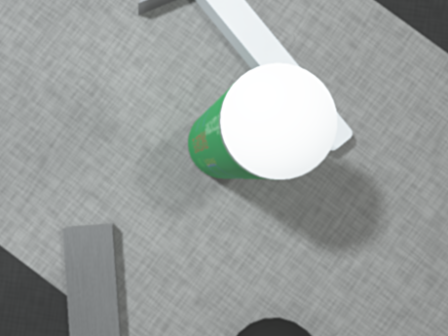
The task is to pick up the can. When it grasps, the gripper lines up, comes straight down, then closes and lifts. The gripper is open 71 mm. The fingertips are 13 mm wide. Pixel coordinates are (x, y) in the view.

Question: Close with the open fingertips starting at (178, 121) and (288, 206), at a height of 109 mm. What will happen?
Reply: It slips out as the fingers close.
